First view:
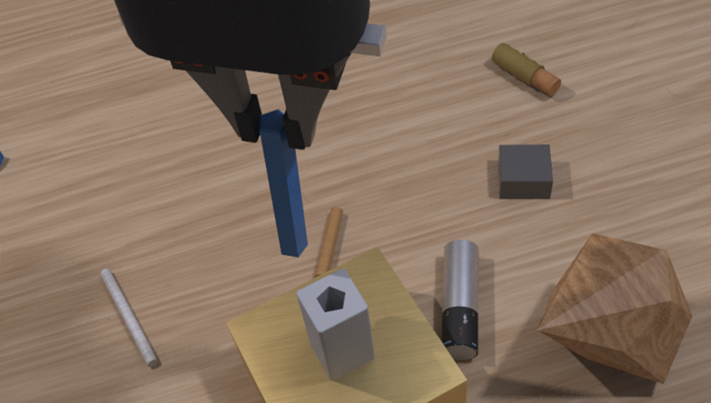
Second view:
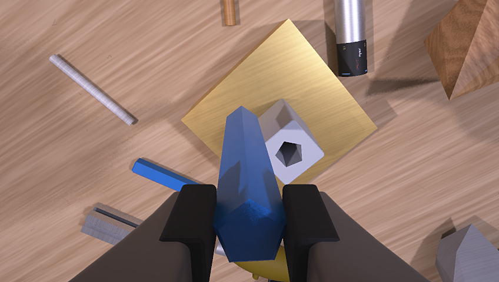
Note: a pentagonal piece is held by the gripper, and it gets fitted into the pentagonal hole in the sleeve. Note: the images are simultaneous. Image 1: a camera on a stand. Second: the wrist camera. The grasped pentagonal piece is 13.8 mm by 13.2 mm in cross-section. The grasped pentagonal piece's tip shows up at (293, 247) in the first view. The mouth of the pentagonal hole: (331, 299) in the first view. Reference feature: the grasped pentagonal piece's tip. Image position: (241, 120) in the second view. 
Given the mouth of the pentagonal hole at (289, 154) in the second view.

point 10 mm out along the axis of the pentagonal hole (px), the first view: (329, 289)
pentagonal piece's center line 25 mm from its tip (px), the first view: (288, 216)
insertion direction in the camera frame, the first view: [0.08, 0.59, 0.80]
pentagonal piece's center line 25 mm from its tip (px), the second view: (243, 135)
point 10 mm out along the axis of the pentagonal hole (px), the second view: (292, 161)
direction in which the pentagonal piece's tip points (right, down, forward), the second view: [-0.04, -0.30, 0.95]
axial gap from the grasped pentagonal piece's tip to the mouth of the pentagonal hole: 8 mm
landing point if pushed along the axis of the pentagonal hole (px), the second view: (242, 116)
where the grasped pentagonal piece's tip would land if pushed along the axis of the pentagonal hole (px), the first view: (295, 256)

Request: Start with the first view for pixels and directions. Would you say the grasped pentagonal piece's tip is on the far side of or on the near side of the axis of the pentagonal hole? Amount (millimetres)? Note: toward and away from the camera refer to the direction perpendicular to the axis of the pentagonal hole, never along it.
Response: 29 mm to the far side

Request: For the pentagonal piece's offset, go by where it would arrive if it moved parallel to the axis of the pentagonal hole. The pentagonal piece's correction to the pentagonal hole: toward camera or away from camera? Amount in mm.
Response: Toward camera, 29 mm.

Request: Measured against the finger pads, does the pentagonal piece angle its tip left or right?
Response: left

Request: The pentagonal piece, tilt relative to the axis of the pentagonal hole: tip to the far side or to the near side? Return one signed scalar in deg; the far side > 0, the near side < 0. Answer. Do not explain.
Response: -1

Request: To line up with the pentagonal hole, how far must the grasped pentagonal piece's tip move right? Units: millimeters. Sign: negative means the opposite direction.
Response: 12

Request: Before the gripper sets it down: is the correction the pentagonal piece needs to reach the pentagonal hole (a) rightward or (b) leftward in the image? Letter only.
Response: a

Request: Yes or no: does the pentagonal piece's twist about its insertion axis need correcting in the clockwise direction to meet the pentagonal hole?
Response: No

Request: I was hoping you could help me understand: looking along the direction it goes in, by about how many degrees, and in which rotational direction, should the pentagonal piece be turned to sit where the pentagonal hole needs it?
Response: 23° counterclockwise

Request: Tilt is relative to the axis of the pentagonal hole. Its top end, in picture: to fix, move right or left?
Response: left

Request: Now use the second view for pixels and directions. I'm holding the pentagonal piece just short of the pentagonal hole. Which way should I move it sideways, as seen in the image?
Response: Right.

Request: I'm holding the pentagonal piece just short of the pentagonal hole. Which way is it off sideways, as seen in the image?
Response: Left.
